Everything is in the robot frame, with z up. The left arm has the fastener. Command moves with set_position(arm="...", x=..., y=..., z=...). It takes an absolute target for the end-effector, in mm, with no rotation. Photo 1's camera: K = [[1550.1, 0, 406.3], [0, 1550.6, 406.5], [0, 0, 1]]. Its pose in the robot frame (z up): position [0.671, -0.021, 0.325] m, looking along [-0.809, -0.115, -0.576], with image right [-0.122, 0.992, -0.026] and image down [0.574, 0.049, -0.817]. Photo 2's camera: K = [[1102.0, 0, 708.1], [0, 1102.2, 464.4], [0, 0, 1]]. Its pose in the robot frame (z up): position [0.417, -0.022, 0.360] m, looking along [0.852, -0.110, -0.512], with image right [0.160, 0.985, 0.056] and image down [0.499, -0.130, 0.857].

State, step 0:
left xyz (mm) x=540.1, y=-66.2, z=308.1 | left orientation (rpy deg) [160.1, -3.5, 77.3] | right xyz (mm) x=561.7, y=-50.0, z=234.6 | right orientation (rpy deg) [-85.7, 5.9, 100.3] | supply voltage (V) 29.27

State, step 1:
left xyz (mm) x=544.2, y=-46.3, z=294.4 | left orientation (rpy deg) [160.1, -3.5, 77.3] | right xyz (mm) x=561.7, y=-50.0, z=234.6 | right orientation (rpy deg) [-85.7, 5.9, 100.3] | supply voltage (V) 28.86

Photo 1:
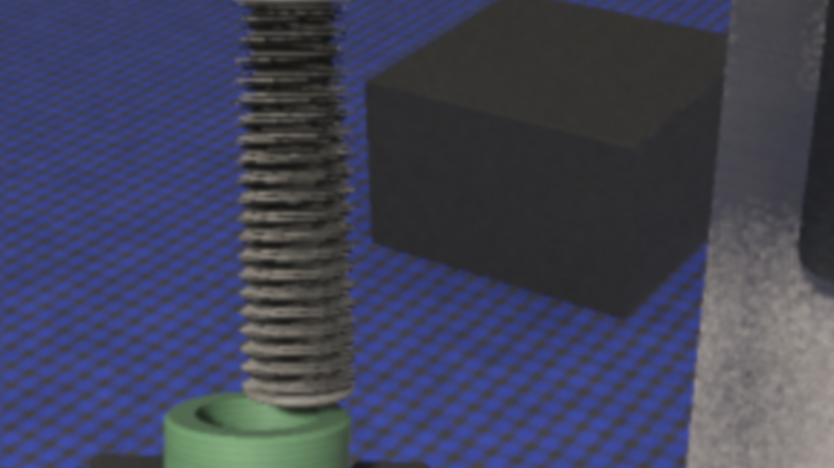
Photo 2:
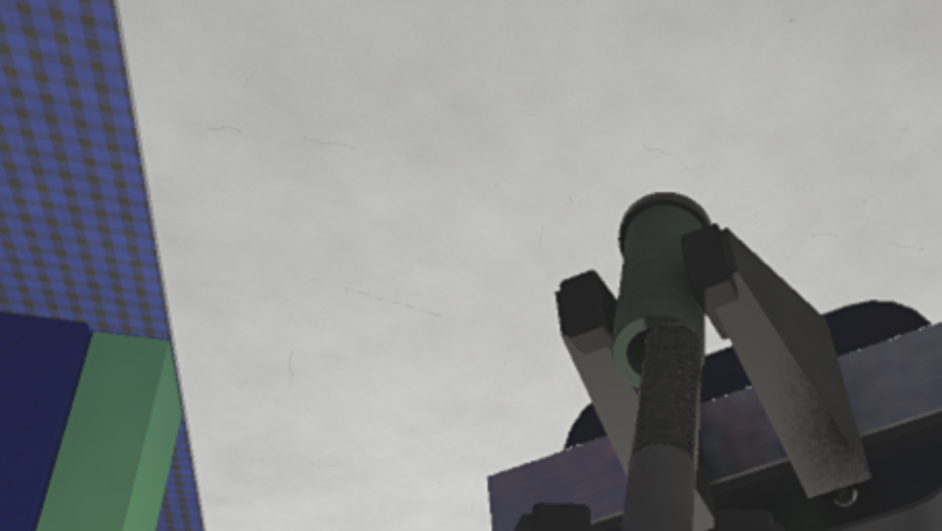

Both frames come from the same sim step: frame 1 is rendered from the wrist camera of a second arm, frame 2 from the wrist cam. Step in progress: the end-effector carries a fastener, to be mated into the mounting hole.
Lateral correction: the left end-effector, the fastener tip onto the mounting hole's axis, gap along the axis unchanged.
set_position(arm="left", x=546.2, y=-49.5, z=295.1)
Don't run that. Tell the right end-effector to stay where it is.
set_position(arm="right", x=561.7, y=-50.0, z=234.6)
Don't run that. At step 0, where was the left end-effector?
x=540.1, y=-66.2, z=308.1
